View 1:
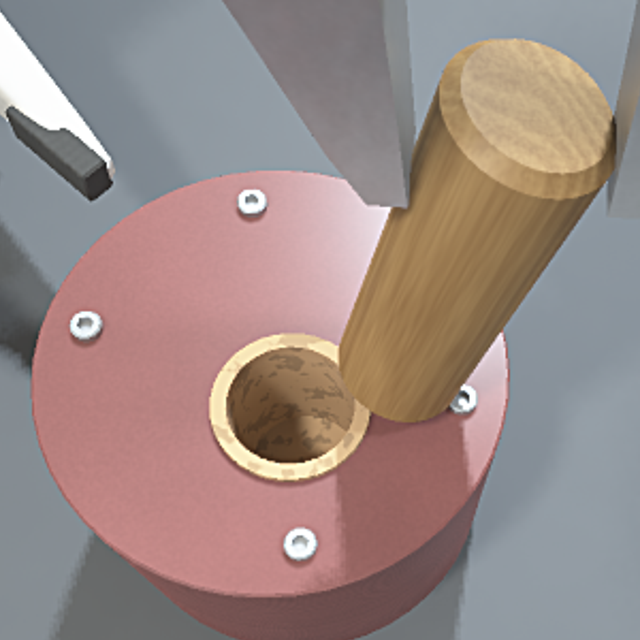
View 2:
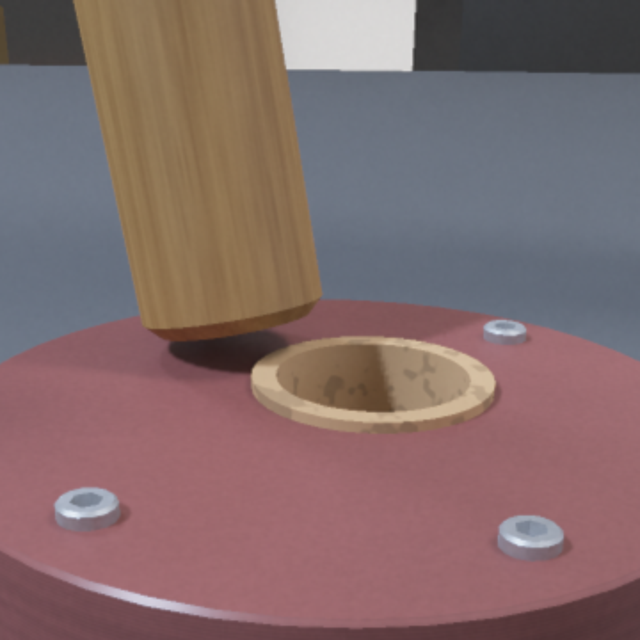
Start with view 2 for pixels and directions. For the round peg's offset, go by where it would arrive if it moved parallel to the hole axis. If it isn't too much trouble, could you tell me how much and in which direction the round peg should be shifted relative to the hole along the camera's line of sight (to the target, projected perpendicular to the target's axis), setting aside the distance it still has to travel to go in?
10 mm toward the camera
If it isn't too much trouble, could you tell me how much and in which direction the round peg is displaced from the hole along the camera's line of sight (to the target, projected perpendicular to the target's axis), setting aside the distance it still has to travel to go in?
10 mm away from the camera
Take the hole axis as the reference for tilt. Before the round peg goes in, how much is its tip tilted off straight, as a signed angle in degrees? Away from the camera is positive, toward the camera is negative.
-10°
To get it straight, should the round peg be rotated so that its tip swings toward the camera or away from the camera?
Away from the camera
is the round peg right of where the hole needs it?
no
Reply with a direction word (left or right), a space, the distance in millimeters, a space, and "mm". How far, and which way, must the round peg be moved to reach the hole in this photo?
right 15 mm
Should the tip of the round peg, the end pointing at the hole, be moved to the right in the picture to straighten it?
No
